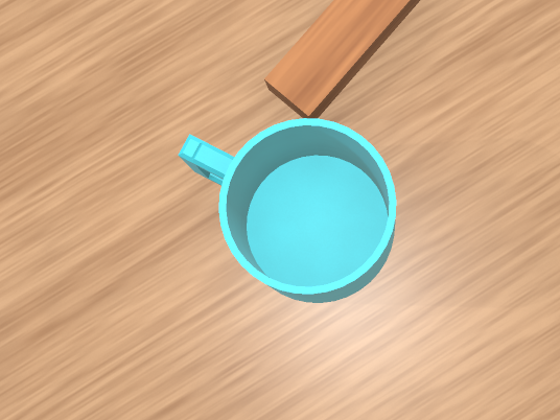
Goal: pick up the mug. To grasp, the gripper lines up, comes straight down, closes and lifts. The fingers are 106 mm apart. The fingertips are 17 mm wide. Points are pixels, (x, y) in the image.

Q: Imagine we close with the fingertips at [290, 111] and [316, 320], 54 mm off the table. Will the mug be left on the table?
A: No.
